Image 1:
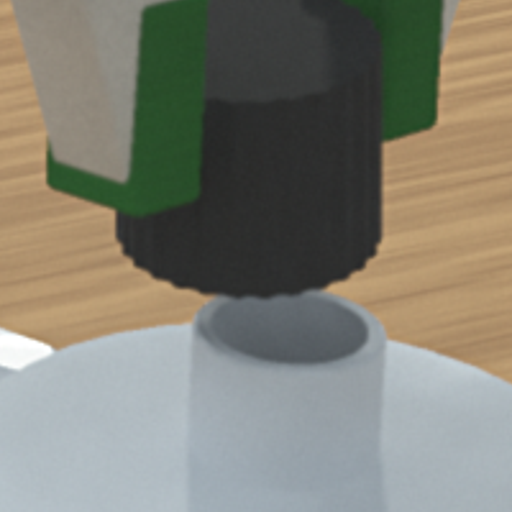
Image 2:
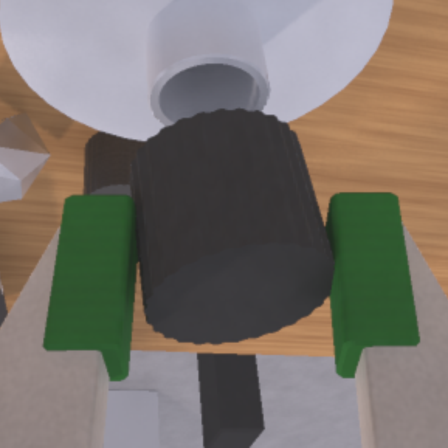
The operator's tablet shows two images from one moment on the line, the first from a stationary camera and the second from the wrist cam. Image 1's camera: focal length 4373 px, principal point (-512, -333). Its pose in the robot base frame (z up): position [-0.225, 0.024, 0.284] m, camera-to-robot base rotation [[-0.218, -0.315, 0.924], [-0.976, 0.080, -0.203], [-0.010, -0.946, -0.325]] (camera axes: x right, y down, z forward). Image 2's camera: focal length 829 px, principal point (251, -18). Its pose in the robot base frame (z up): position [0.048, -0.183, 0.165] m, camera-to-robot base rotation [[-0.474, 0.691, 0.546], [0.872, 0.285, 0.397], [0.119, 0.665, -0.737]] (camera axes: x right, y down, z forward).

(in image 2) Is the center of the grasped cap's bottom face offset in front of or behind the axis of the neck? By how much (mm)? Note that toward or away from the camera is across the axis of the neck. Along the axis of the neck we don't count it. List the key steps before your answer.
Image 2: leading end at (216, 164), neck at (209, 98)
Image 1: leading end at (248, 232), neck at (289, 327)
Let g be the gap along the axis, d the offset away from image 2's camera, and s the offset to the right in image 2
s ≈ -0.1 mm
In image 2 it looks 9.9 mm out along the axis: 0.76 g + 0.64 d = 9.9
In image 1 it looks -4.5 mm across the axis (right is positive): -0.81 d - 0.58 s = -4.5
Solving: g = 8.3 mm, d = 5.6 mm
So: 5.6 mm behind
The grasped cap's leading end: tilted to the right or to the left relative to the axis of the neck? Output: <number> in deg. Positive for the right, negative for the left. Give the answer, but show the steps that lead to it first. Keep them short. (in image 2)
Leading end at (216, 164)
20 mm back along its center line: (241, 289)
If it were straight, that would be at (229, 291)
The difference has a component of 11.8 px to the right
At about 7.66 px/mm, that's 11.8 / 7.66 = 1.5 mm
Its rear end leans asin(1.5 / 20) = 4° that way, so its leading end points to the left
So: -4
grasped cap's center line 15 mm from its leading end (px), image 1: (246, 96)
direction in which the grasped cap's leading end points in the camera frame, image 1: [0.07, 0.93, 0.37]
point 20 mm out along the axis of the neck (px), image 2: (221, 212)
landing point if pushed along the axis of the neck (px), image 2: (211, 121)
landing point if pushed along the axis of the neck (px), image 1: (244, 308)
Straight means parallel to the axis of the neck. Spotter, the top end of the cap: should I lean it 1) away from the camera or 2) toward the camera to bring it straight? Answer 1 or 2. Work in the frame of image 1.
1
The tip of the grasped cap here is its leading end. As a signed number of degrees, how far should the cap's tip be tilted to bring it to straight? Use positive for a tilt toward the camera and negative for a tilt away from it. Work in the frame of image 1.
+3°
